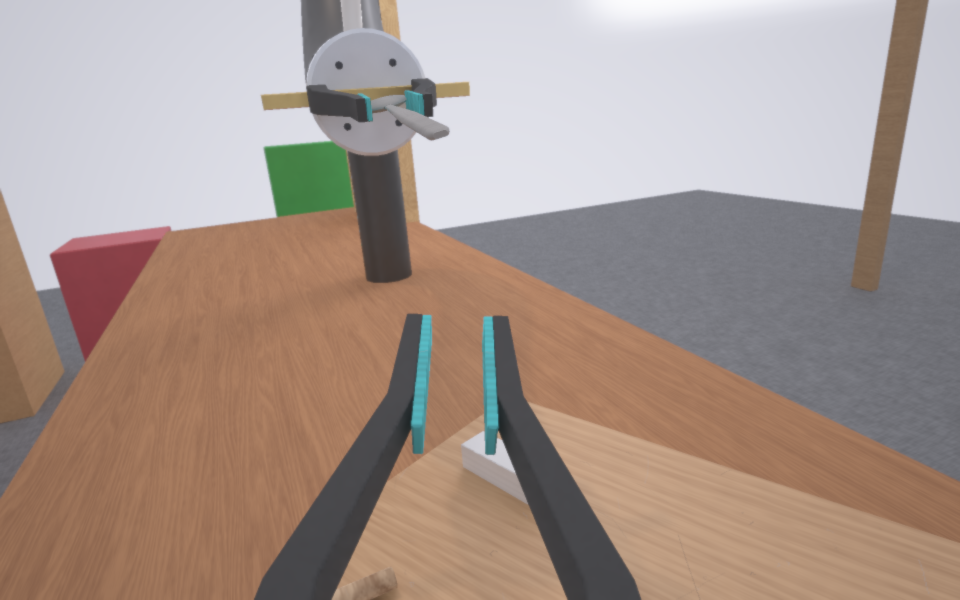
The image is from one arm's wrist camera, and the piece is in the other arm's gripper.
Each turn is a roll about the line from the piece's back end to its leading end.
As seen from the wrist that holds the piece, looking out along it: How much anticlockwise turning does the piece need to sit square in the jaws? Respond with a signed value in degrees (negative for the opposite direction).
12
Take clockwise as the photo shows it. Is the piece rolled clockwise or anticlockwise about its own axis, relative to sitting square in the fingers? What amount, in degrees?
12° anticlockwise
